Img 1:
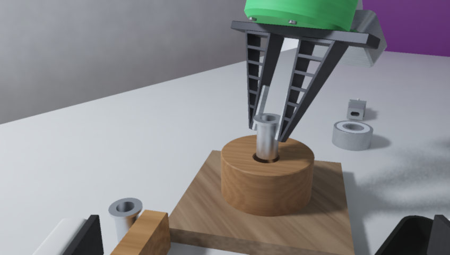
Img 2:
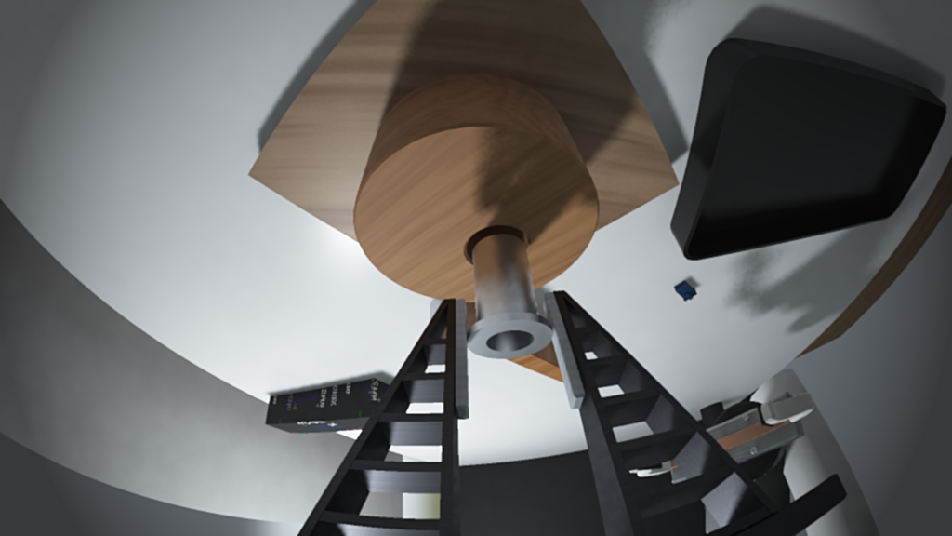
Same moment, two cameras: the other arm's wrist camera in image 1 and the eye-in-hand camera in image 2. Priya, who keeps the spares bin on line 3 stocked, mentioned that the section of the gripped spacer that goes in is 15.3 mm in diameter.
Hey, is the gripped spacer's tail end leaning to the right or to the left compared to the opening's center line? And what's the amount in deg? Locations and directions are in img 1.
0°
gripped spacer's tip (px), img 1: (267, 154)
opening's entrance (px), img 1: (266, 156)
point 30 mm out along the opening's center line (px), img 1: (267, 117)
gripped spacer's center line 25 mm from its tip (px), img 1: (268, 121)
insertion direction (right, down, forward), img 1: [0.01, 0.93, 0.37]
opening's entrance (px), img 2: (497, 249)
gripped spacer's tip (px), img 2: (499, 252)
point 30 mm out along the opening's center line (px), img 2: (508, 344)
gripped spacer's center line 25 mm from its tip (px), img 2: (509, 331)
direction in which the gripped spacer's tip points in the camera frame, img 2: [-0.05, -0.78, 0.63]
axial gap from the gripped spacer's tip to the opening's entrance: 1.7 mm
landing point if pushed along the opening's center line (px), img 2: (498, 248)
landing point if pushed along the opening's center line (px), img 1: (266, 156)
